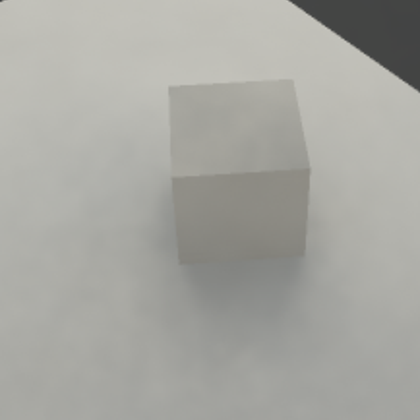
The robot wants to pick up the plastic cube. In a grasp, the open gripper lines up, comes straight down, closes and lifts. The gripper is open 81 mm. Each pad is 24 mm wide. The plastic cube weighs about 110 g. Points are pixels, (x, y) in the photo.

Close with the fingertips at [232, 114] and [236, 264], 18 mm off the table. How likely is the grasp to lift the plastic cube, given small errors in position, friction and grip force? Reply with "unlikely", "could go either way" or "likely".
likely
